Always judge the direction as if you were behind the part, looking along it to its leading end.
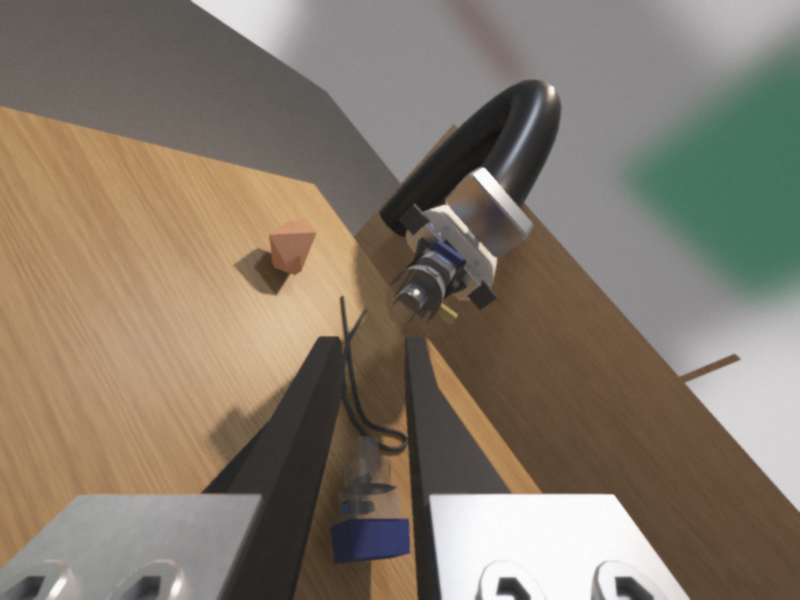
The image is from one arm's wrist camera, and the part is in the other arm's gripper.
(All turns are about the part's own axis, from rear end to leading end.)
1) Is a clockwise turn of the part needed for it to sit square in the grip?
no
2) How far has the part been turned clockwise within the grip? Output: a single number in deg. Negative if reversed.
+13
